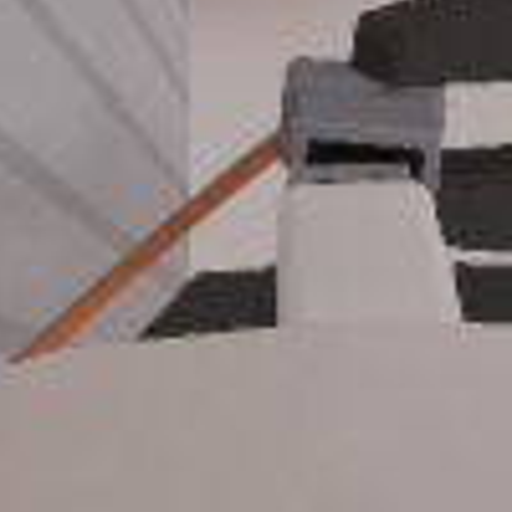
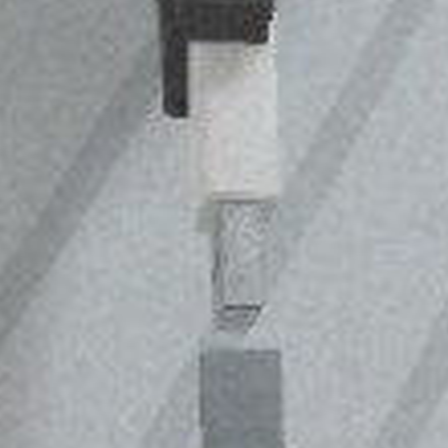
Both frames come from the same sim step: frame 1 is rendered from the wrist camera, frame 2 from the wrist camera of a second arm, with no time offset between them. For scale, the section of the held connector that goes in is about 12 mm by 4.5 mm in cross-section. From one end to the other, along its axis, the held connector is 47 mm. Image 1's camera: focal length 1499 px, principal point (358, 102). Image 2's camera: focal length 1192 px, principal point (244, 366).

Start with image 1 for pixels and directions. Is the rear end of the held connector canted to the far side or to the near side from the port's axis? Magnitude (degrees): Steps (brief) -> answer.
If it were straight, the held connector would be seen about 19° from end-on
It's seen about 19° from end-on
Its rear end leans 19 - 19 = 0°
Answer: 0 degrees
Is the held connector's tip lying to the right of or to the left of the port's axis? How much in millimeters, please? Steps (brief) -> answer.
Tip at (349, 184), port at (364, 166)
Gap along the axis ≈ 5.3 mm
Pushed straight in, it lands at (349, 168)
Its miss has a component of 14.8 px left
Scale that way ≈ 9.37 px/mm
Offset = 14.8 / 9.37 = 1.6 mm
Answer: Left, 1.6 mm
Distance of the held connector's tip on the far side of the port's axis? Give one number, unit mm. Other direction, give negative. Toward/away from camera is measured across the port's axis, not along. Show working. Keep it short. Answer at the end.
Image 1: tip at (349, 184), port at (364, 166)
Image 2: tip at (236, 320), port at (240, 363)
Let g be the gap along the axis, d the offset away from image 1's camera, and s the offset to the right in image 1
s ≈ -1.6 mm
In image 1 it looks 1.7 mm out along the axis: 0.31 g + 0.95 d + 0.02 s = 1.7
In image 2 it looks 4.8 mm out along the axis: 0.98 g + 0.03 d + 0.21 s = 4.8
Solving: g = 5.2 mm, d = 0.1 mm
Answer: 0.1
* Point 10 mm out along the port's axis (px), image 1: (366, 197)
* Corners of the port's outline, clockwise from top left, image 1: (307, 138), (425, 149), (420, 194), (303, 184)
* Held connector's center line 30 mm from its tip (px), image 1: (363, 300)
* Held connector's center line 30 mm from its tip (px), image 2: (230, 70)
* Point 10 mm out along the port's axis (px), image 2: (238, 276)
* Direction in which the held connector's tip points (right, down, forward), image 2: [0.02, 0.98, -0.18]
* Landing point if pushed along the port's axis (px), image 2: (237, 366)
